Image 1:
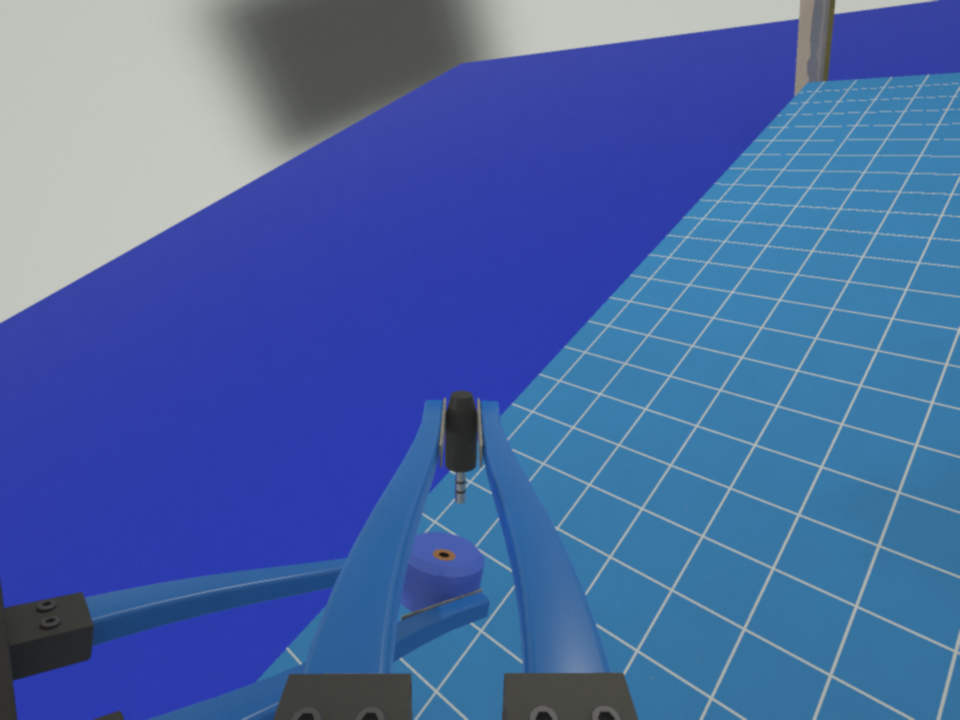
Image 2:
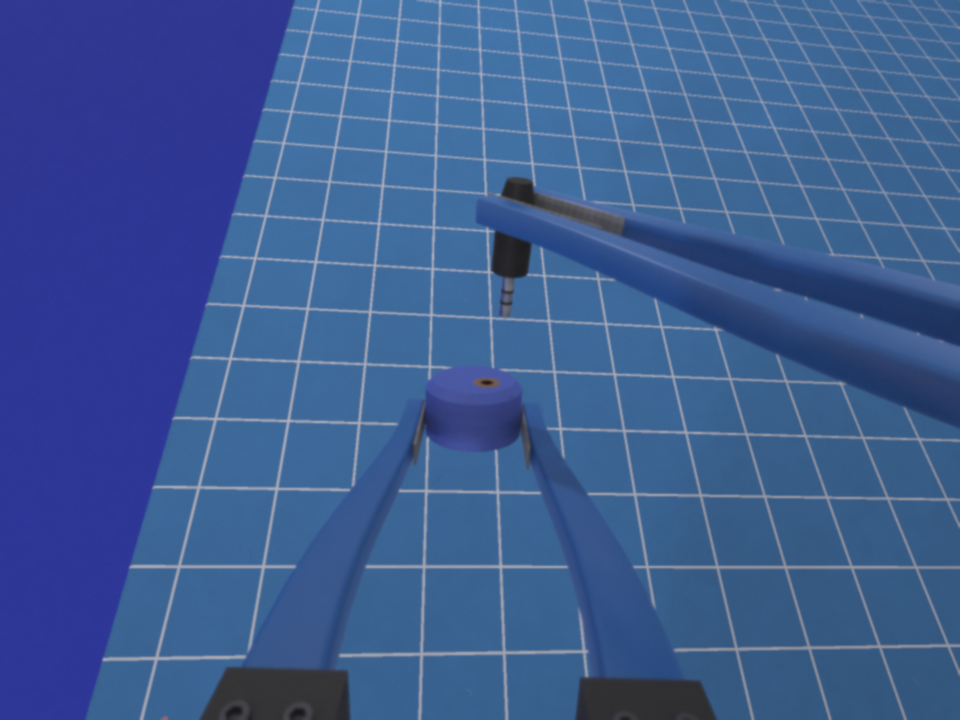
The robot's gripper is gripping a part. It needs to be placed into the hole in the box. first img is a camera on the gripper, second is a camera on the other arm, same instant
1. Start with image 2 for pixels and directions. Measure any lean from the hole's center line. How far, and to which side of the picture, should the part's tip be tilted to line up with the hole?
3° to the right
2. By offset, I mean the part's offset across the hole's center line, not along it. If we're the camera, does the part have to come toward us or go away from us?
away from us
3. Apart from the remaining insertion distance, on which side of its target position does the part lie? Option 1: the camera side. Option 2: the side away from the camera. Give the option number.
1
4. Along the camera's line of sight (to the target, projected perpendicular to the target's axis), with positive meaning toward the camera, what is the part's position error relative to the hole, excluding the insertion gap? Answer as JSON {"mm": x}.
{"mm": 0.7}
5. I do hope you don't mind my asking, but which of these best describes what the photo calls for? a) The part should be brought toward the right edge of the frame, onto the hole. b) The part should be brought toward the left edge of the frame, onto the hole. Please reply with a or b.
b
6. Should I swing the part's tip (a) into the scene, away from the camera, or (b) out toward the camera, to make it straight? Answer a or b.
b
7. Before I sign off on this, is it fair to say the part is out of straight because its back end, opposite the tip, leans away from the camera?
No
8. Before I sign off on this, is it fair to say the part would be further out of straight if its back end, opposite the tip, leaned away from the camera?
No
